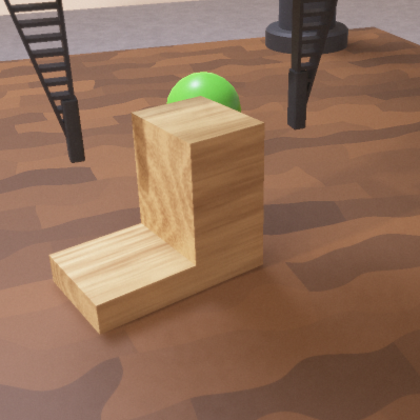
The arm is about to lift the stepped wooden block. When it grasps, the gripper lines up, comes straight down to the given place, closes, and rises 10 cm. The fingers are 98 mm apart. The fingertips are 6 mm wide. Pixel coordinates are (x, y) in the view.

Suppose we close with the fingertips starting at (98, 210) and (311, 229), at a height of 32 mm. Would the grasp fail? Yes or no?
Yes
